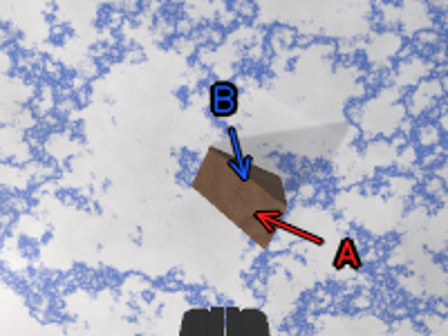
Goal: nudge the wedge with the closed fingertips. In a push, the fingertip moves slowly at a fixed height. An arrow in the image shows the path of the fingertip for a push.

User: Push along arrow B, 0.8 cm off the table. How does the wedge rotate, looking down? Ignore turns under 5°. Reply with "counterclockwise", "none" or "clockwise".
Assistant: counterclockwise
